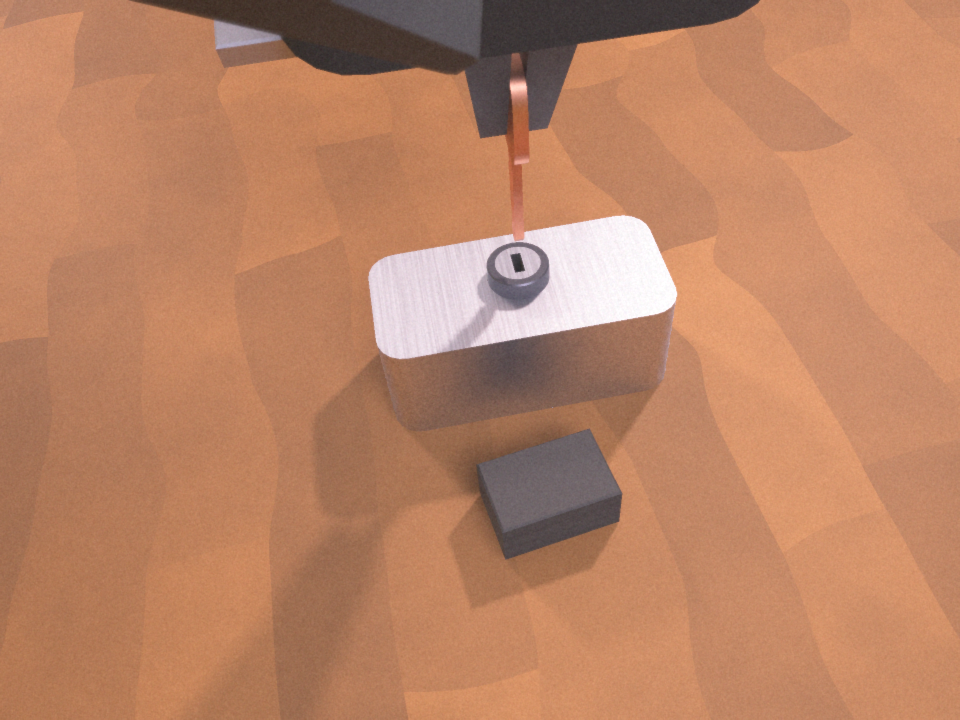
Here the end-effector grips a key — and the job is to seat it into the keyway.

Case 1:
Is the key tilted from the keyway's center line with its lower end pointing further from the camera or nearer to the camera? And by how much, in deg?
1° further
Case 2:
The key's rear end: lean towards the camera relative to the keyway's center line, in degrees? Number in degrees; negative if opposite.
1
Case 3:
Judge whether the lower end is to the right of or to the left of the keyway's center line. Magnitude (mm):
0.5 mm right
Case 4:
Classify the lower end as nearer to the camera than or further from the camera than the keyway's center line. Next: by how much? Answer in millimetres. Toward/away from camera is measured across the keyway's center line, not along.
0.6 mm further
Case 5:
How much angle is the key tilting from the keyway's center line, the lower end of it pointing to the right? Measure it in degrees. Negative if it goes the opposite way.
0
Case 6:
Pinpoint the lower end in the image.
(518, 238)
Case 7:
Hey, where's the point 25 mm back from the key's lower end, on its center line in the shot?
(514, 166)
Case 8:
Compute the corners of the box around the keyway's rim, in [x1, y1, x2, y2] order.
[510, 252, 525, 272]
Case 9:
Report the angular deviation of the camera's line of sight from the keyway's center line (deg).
45
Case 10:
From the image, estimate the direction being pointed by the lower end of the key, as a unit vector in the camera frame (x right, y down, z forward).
[0.08, 0.61, 0.79]
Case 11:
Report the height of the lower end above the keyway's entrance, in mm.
8.8
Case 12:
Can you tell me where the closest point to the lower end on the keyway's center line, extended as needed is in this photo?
(516, 239)
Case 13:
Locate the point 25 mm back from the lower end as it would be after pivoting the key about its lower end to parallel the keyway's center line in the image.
(514, 164)
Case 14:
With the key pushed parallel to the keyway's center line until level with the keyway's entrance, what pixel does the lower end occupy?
(519, 261)
